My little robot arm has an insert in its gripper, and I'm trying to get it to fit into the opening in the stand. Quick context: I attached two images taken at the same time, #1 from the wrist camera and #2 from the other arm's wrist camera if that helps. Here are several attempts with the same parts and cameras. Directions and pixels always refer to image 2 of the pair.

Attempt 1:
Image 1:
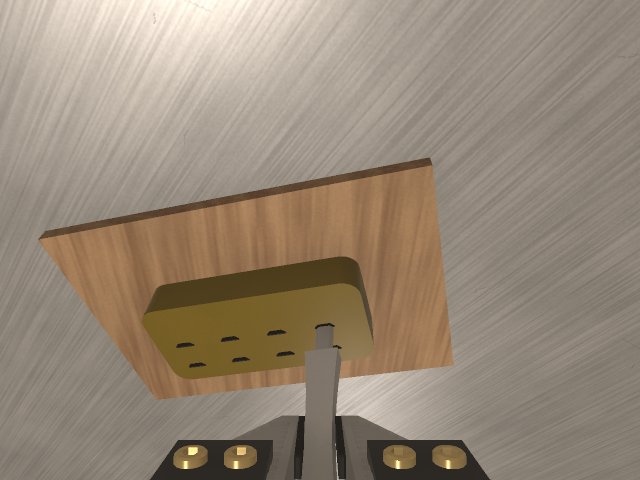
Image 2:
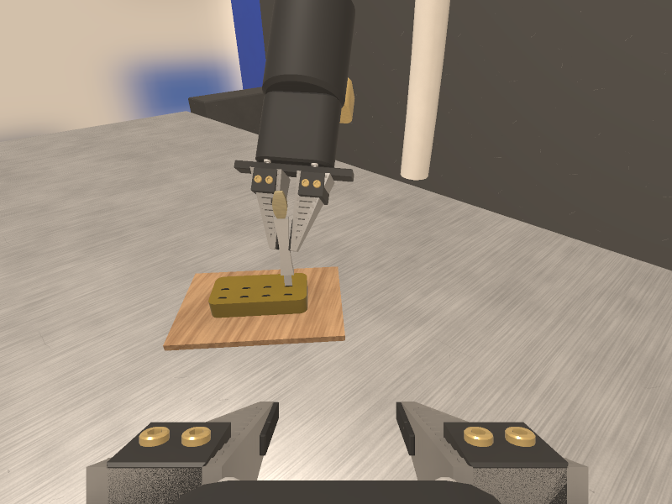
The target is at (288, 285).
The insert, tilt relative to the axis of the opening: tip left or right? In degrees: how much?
0°
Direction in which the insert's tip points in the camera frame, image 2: [0.02, 0.85, 0.52]

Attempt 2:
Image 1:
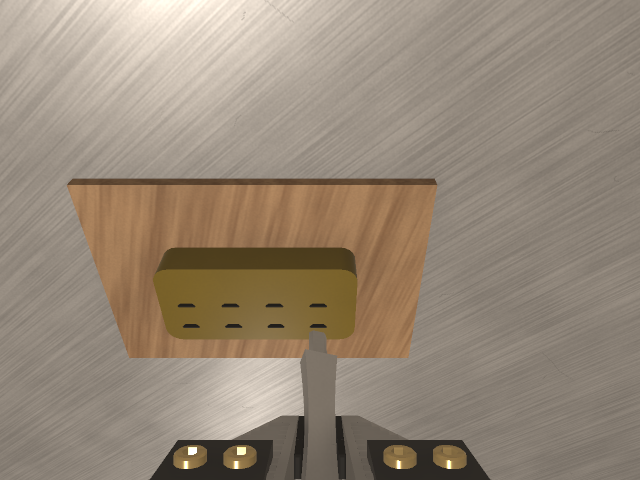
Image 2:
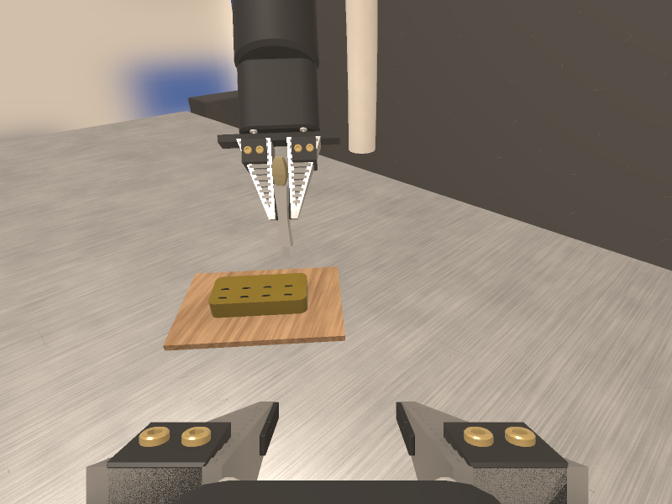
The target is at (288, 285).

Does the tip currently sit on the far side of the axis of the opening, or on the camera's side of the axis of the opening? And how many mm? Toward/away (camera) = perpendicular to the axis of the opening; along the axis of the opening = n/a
7.2 mm to the far side

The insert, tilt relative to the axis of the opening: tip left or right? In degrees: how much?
1° left
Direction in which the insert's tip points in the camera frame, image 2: [0.01, 0.88, 0.47]

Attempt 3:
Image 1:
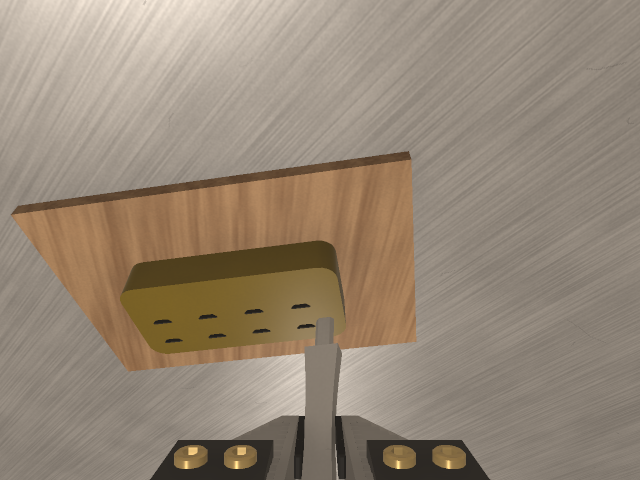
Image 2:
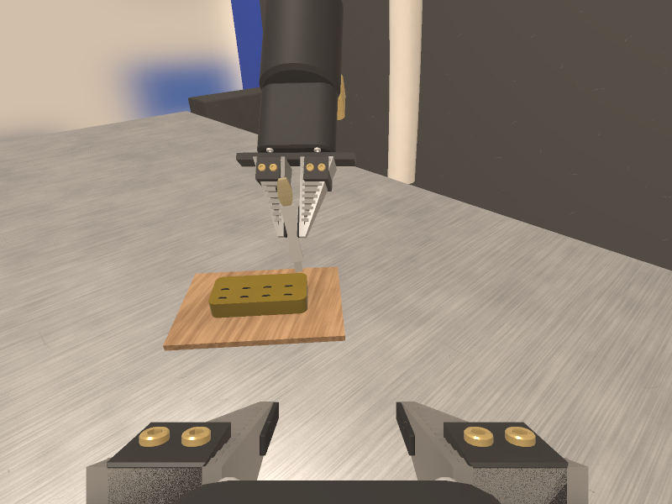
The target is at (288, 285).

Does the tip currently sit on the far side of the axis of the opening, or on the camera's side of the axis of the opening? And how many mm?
3.5 mm to the far side

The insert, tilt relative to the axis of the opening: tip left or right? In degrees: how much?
4° right
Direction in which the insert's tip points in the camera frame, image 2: [0.08, 0.81, 0.58]

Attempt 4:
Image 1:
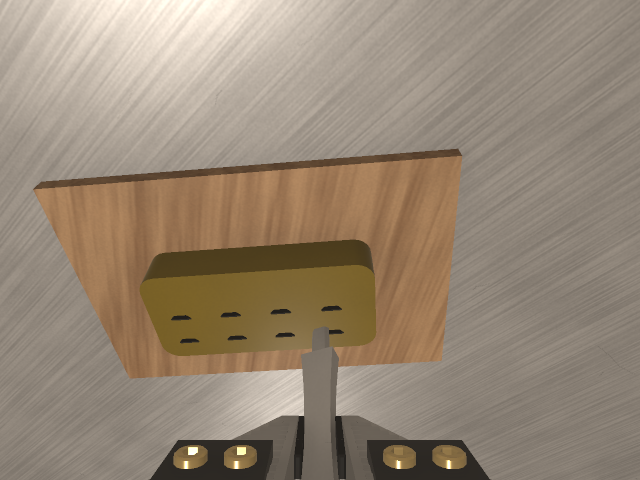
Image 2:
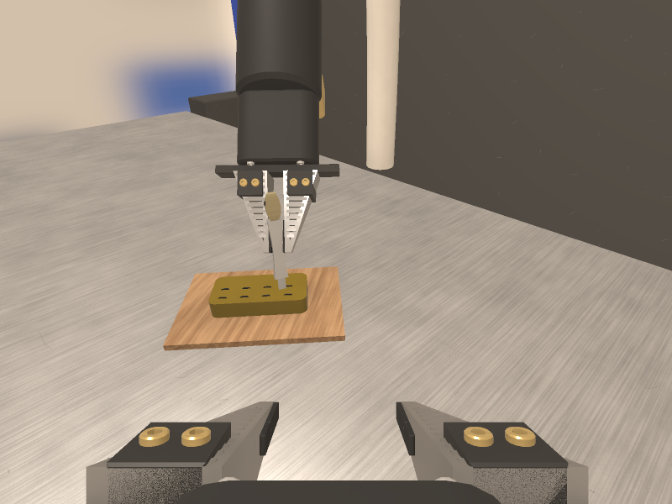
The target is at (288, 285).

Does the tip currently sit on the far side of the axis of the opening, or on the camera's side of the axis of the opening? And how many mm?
5.7 mm to the camera's side

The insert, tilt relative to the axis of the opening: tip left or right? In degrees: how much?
0°
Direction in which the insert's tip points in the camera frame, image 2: [0.02, 0.85, 0.52]

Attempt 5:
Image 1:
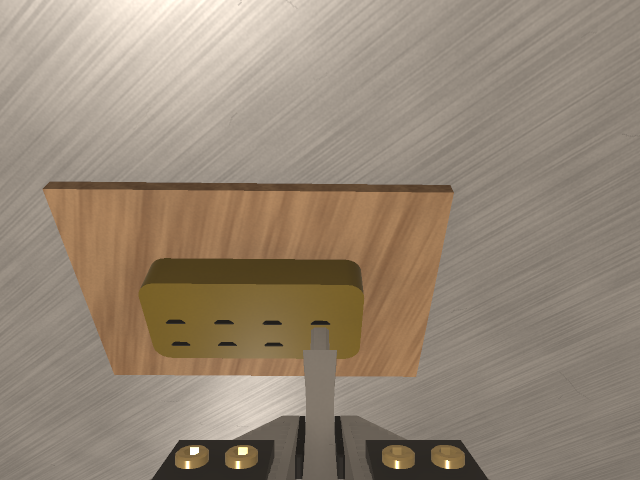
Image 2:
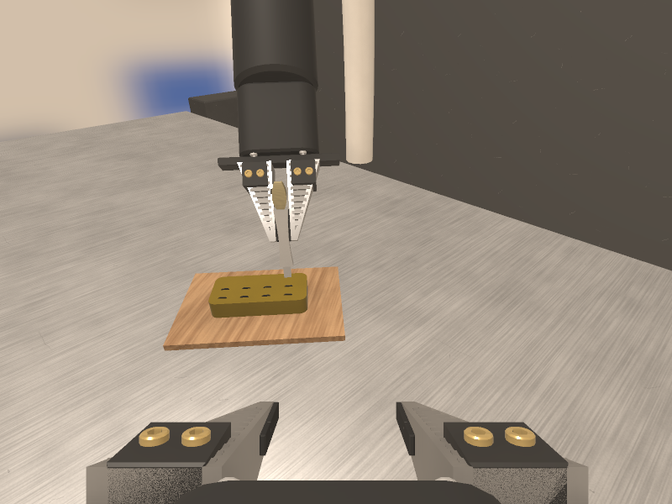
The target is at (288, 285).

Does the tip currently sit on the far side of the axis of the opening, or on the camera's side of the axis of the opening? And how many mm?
3.4 mm to the far side

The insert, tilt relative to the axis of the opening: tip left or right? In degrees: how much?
0°
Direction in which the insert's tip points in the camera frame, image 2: [0.02, 0.85, 0.52]

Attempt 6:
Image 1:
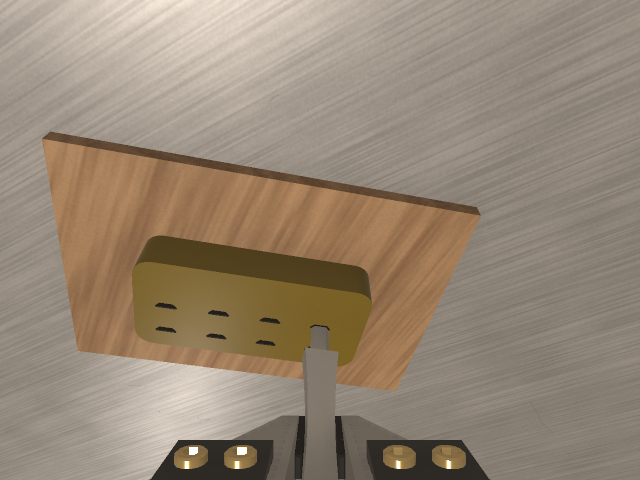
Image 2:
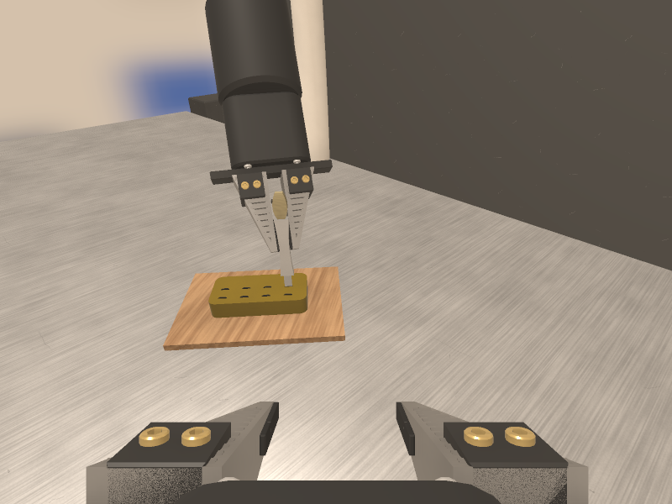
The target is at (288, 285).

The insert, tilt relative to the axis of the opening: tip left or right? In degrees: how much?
0°
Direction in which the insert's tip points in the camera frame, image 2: [0.02, 0.85, 0.52]
